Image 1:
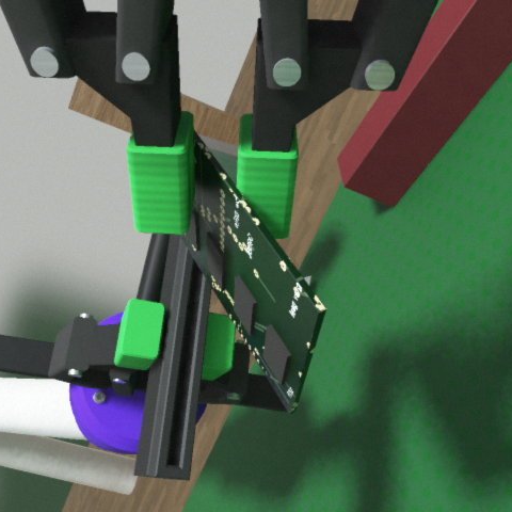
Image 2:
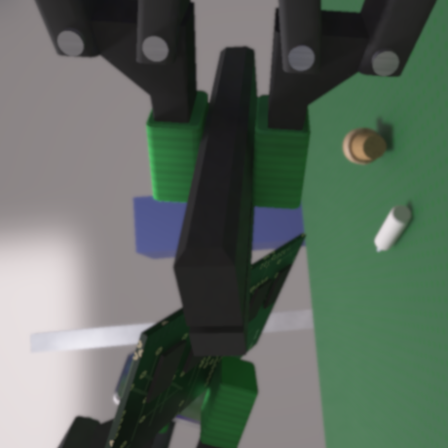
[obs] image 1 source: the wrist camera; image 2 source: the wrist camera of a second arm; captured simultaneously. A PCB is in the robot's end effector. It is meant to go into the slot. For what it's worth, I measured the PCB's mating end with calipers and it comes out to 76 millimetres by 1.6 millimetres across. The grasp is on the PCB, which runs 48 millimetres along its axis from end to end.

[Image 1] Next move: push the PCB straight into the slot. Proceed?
No. Tilt the PCB's back end 21° right and 15° down in the image, pivoting on its leading end. Twist it 31° clockwise, as seen from its back end. Shift the PCB 2 mm left and 5 mm down in the image. Then push it straight in.
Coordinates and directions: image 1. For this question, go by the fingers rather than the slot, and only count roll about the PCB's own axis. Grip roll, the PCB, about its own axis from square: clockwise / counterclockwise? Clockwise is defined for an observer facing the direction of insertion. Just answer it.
counterclockwise
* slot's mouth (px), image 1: (192, 323)
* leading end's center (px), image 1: (217, 292)
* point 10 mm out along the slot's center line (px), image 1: (204, 314)
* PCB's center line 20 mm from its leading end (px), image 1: (217, 247)
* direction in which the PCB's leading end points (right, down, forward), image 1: [-0.01, 0.58, 0.81]
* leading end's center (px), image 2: (244, 271)
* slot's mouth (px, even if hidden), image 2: (235, 211)
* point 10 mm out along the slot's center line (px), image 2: (238, 242)
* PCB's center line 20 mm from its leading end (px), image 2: (220, 329)
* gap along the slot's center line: 15 mm
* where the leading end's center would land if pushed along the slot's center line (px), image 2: (238, 226)
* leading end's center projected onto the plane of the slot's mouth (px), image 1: (198, 306)
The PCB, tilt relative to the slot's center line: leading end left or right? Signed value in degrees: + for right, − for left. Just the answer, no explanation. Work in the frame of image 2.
24
